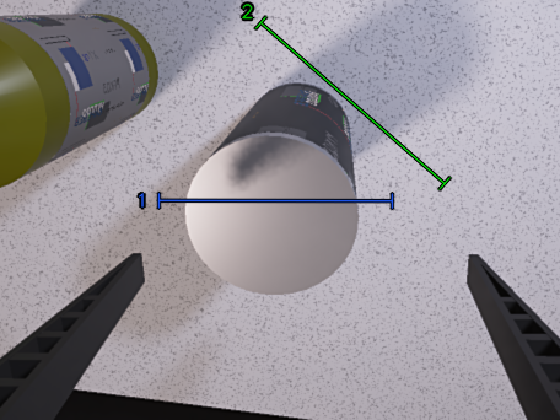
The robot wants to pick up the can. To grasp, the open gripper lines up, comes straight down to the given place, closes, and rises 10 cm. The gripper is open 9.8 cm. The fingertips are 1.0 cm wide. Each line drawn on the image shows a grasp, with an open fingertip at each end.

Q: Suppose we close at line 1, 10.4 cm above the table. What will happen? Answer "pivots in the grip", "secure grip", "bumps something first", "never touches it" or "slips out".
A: secure grip
